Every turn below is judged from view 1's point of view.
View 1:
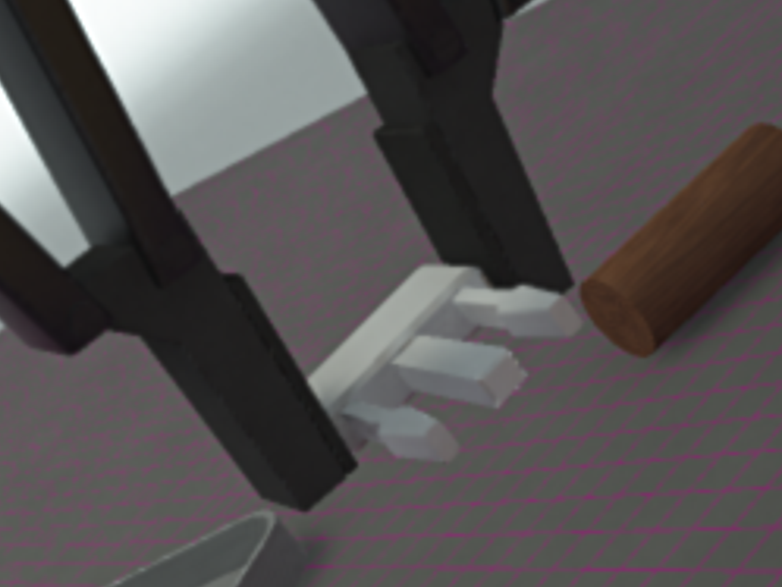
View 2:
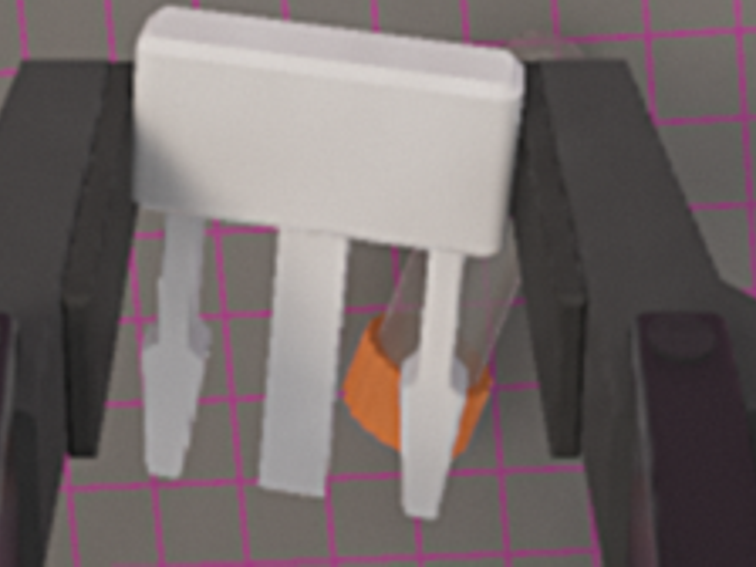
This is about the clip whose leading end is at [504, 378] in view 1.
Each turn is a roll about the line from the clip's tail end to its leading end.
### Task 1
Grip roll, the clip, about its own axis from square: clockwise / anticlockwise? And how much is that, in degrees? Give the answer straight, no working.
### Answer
Anticlockwise, 7°
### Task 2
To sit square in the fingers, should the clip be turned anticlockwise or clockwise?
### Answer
Clockwise
